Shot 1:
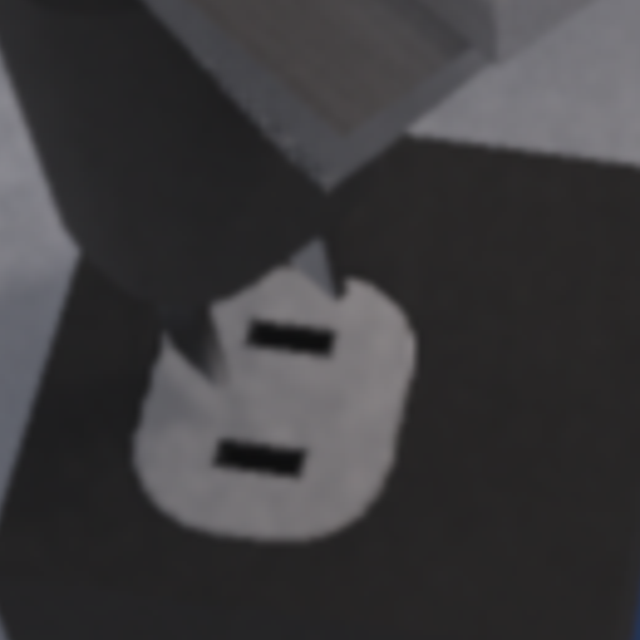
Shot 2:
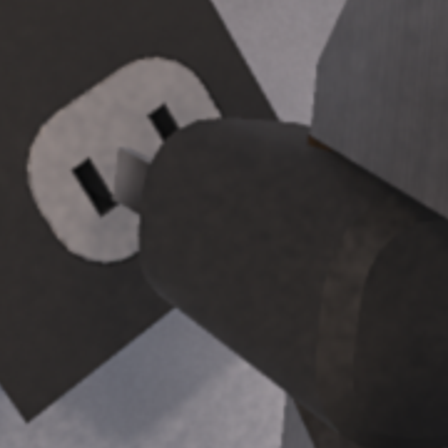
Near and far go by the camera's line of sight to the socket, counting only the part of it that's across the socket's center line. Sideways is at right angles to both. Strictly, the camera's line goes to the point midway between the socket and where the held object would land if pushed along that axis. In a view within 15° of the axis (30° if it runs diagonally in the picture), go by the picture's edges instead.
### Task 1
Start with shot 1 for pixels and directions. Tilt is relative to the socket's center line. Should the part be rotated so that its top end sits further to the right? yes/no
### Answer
yes
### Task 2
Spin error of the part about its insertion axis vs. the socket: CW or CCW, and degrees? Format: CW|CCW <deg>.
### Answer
CW 38
